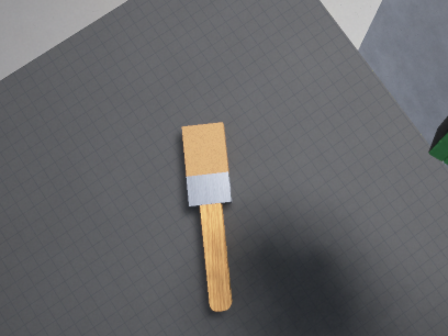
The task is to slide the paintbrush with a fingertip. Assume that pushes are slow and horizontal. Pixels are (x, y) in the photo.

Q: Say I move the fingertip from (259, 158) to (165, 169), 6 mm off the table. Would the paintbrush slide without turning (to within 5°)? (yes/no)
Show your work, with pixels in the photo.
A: In the photo, it goes mostly left.
The center of mass is at (211, 202).
The push's line passes above the center of mass.
Pushing left, above the center of mass, turns it counterclockwise.
Answer: no
